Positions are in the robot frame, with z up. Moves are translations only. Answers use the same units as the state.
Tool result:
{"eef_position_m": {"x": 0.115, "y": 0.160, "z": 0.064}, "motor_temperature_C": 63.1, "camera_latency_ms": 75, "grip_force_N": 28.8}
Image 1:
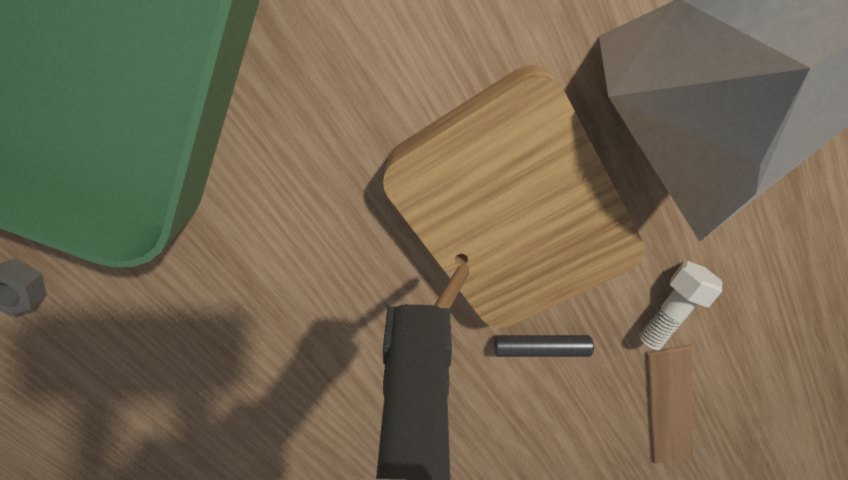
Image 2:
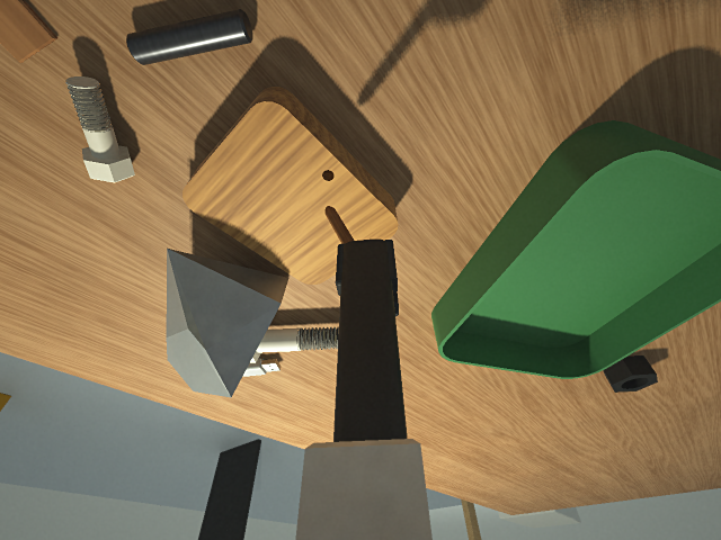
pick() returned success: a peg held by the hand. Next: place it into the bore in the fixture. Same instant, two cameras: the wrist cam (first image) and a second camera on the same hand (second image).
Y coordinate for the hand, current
0.160 m
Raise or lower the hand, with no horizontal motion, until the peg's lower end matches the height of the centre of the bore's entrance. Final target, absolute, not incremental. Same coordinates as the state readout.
{"x": 0.115, "y": 0.160, "z": 0.049}
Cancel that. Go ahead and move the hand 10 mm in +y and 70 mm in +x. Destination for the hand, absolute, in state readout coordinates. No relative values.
{"x": 0.185, "y": 0.170, "z": 0.064}
